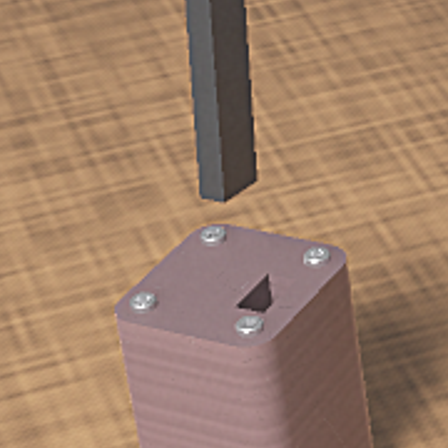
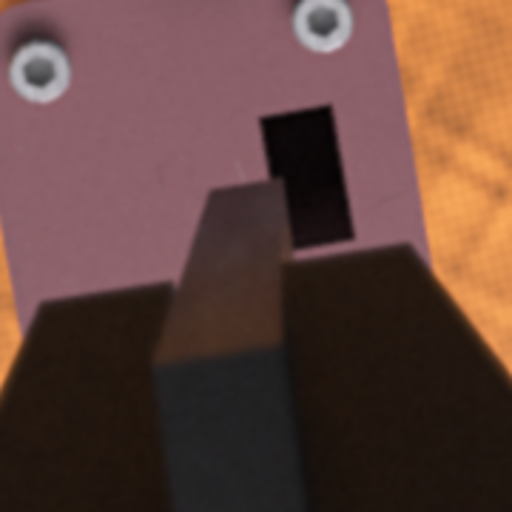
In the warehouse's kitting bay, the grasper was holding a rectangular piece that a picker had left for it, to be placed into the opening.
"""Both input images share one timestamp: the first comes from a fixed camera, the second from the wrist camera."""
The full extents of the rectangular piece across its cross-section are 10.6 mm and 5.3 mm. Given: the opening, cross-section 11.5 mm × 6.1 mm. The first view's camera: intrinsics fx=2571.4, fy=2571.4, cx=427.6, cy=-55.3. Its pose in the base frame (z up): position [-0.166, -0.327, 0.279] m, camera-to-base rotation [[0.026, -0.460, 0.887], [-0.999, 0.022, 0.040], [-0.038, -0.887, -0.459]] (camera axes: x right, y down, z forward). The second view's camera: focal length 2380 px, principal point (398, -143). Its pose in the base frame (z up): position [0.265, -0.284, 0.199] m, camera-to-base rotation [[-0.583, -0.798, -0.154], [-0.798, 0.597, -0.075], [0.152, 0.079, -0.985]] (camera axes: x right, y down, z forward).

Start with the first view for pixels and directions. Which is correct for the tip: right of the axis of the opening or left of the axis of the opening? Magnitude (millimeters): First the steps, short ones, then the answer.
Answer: Tip at (229, 189), opening at (266, 293)
Gap along the axis ≈ 21.1 mm
Pushed straight in, it lands at (244, 288)
Its miss has a component of 20.3 px left
Scale that way ≈ 5.51 px/mm
Offset = 20.3 / 5.51 = 3.7 mm
Final answer: 3.7 mm left
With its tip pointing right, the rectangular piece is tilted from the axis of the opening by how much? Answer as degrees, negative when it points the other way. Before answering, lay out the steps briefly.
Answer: Tip at (229, 189)
30 mm back along its center line: (217, 32)
If it were straight, that would be at (205, 41)
The difference has a component of 13.4 px right
At about 5.74 px/mm, that's 13.4 / 5.74 = 2.3 mm
Its back end leans asin(2.3 / 30) = 4° that way, so its tip points left
Final answer: -4
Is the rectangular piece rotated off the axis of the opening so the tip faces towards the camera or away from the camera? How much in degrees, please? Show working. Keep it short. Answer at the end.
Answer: If it were straight, the rectangular piece would be seen about 60° from end-on
It's seen about 67° from end-on
Its back end leans 67 - 60 = 7° away from the camera, so its tip points towards the camera
Final answer: 7° towards
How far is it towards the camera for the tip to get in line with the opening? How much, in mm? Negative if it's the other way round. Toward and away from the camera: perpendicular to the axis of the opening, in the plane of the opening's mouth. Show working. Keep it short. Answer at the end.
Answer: The first view: tip at (229, 189), opening at (266, 293)
The second view: tip at (256, 256), opening at (307, 178)
Let g be the gap along the axis, d the offset away from the first view's camera, and s the offset to the right in the first view
s ≈ -3.7 mm
In the first view it looks 19.3 mm out along the axis: 0.84 g + 0.53 d = 19.3
In the second view it looks 4.8 mm out along the axis: 0.23 g - 0.79 d - 0.57 s = 4.8
Solving: g = 21.2 mm, d = 2.8 mm
Final answer: 2.8
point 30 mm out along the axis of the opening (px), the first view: (243, 150)
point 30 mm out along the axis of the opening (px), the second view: (325, 277)
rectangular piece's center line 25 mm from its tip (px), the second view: (252, 306)
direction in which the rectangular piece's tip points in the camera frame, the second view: [-0.05, 0.05, 1.00]
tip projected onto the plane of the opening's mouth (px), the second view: (251, 189)
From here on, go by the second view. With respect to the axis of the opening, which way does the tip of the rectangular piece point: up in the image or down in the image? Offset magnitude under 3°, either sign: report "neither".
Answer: down
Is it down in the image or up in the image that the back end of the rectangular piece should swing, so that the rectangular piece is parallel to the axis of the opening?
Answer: down
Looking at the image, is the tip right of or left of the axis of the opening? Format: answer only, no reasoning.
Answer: left
